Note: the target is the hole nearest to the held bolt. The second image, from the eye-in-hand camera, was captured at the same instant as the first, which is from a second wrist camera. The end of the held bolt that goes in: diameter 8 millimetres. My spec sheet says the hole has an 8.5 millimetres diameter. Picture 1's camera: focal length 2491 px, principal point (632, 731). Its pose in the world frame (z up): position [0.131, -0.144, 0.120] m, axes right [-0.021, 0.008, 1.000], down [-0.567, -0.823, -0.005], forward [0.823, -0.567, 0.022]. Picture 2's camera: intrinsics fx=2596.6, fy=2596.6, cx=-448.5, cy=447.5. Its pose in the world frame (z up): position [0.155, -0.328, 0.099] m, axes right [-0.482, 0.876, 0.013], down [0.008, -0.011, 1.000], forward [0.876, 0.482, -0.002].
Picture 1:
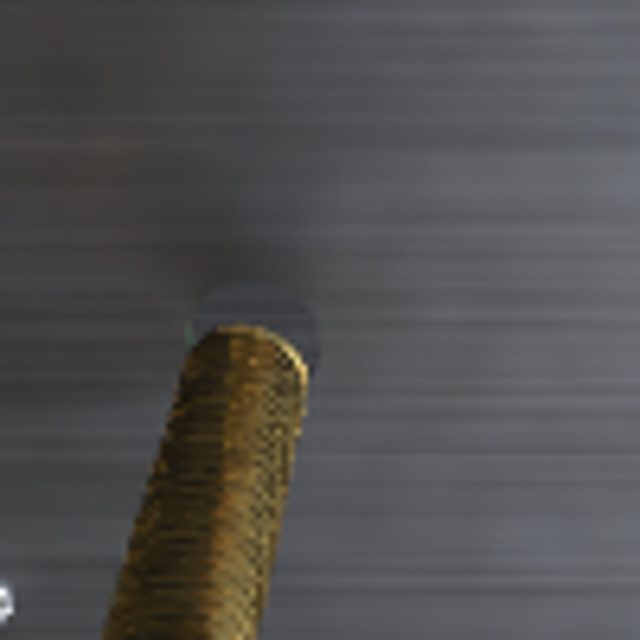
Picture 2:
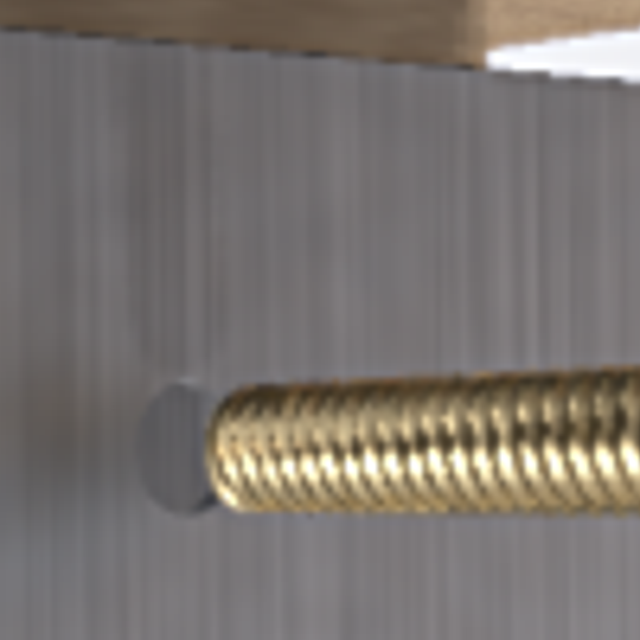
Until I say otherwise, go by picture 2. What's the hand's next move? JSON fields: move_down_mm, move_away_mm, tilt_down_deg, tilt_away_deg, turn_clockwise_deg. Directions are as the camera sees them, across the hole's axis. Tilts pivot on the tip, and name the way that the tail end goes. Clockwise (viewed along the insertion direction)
{"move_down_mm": 0.0, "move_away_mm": 0.0, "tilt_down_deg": 0, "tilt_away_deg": 0, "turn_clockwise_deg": 0}
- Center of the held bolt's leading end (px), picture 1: (245, 378)
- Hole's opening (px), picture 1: (254, 340)
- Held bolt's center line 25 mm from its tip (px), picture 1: (193, 585)
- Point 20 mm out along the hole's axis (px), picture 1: (219, 492)
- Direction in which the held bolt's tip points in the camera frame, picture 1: [-0.01, -0.57, 0.82]
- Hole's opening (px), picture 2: (187, 449)
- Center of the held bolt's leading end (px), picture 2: (248, 448)
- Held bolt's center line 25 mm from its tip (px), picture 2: (592, 441)
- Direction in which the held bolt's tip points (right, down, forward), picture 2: [-0.48, 0.01, 0.88]
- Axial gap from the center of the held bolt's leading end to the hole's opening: 0.54 cm
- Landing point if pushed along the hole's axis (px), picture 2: (187, 449)
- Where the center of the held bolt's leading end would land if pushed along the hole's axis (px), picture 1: (254, 340)
